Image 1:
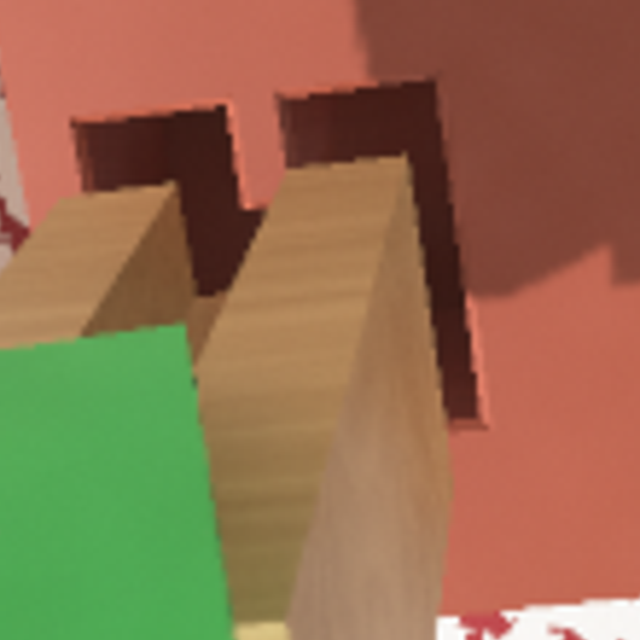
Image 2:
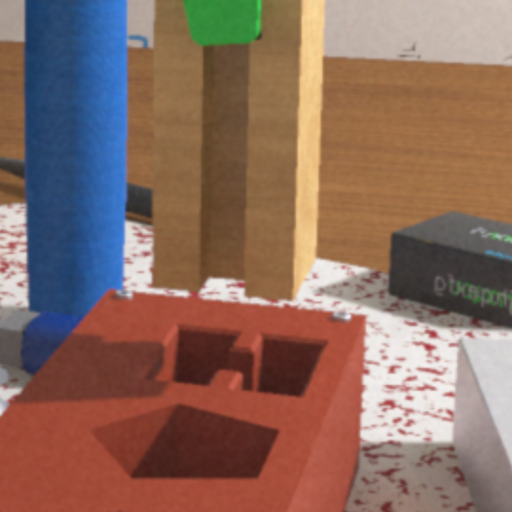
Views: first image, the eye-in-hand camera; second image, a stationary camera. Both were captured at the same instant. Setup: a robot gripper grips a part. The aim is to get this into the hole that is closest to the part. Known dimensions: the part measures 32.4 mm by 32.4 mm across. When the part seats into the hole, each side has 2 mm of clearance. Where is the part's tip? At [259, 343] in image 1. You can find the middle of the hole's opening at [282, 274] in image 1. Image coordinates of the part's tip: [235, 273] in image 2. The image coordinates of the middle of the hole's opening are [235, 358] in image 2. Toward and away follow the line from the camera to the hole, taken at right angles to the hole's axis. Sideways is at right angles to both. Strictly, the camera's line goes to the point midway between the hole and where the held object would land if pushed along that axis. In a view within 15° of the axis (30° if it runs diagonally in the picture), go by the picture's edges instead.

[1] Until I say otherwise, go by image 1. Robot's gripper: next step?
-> It's lined up and straight, so slide it straight in.
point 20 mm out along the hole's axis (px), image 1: [256, 339]
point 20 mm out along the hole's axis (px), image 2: [237, 279]
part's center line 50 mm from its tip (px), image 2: [240, 65]
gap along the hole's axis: 21 mm
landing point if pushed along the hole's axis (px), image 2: [233, 358]
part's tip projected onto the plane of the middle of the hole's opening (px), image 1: [287, 273]
